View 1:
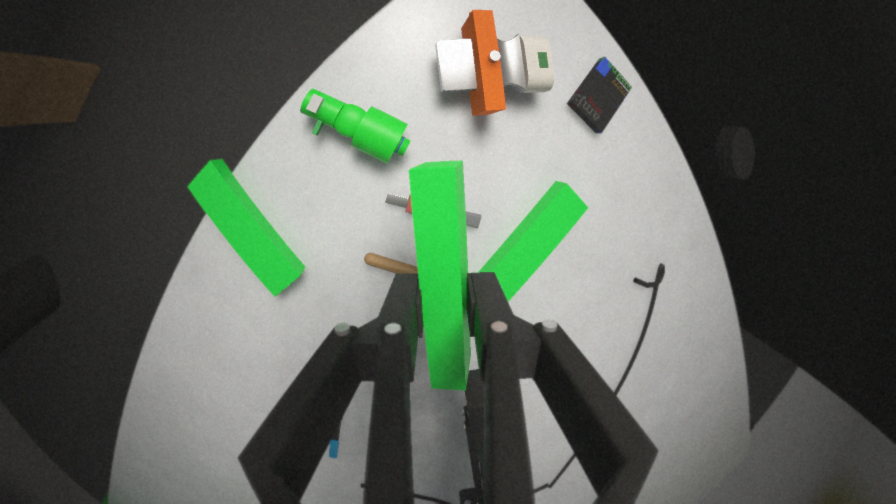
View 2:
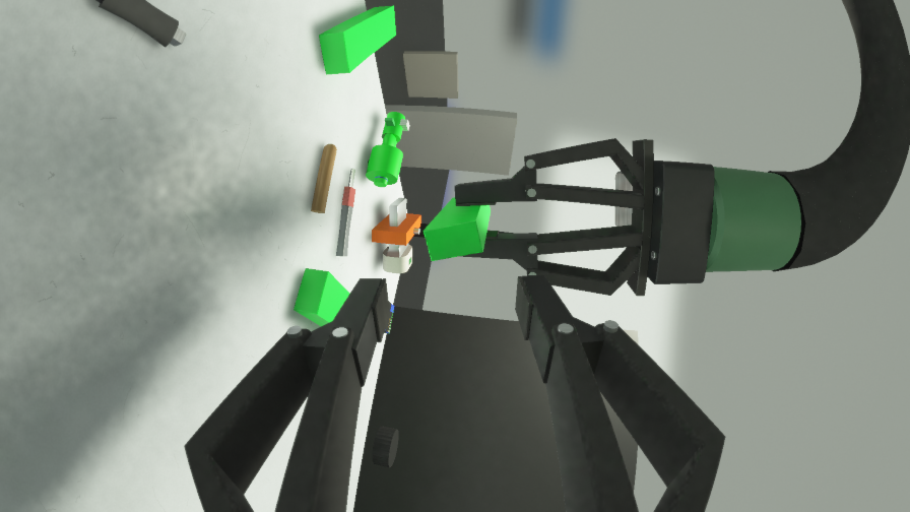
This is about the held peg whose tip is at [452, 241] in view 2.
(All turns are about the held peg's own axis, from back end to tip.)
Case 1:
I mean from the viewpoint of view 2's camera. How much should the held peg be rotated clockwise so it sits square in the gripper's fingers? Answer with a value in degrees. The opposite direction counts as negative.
+9

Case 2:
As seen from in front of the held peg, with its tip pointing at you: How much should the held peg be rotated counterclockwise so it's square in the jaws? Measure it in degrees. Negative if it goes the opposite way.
-9

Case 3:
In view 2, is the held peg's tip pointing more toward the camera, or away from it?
Toward

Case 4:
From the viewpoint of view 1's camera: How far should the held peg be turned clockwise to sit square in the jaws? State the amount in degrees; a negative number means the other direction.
-9

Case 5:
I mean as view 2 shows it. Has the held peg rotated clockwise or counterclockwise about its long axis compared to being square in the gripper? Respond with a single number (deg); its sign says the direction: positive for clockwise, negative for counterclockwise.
-9
